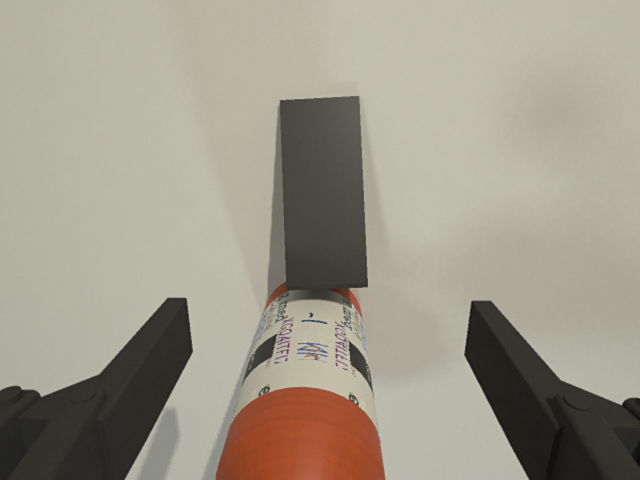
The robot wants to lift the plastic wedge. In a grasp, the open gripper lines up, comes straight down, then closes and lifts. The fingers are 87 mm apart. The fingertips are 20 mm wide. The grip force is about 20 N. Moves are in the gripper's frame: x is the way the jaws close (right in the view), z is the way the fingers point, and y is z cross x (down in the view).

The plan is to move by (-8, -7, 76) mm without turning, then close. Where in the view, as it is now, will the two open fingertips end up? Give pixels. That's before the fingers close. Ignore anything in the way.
(221, 230) and (403, 231)

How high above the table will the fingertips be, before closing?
13 mm

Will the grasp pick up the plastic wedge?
Yes
